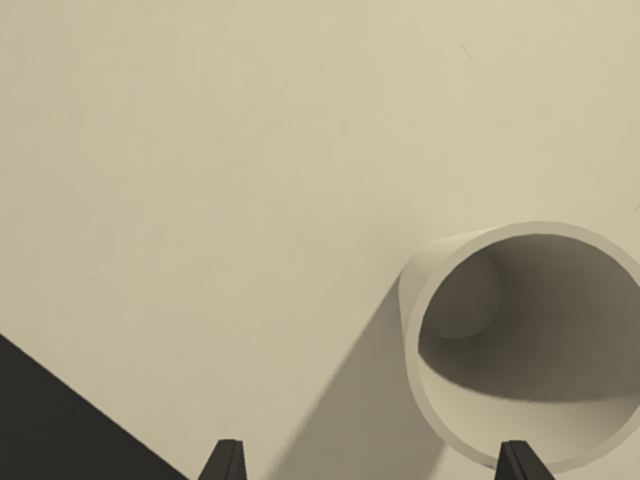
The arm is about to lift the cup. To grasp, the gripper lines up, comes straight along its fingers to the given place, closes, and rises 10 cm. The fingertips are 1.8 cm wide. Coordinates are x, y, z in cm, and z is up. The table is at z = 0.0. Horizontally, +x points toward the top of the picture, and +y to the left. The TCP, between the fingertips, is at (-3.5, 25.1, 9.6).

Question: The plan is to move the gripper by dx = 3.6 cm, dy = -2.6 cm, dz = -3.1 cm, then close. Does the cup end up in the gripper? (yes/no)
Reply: yes

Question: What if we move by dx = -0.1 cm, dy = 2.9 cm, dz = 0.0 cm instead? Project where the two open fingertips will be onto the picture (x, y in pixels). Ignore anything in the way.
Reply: (143, 462) and (391, 464)

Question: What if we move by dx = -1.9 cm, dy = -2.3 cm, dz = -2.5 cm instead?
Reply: (327, 474) and (535, 475)

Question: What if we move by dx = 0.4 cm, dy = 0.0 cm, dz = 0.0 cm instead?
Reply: (245, 448) and (496, 449)

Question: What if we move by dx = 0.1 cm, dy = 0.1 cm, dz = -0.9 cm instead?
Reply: (249, 442) and (483, 443)

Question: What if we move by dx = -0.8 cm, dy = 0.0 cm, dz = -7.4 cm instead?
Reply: (277, 385) and (435, 385)

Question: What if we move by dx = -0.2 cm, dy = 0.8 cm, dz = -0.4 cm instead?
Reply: (221, 459) and (462, 460)
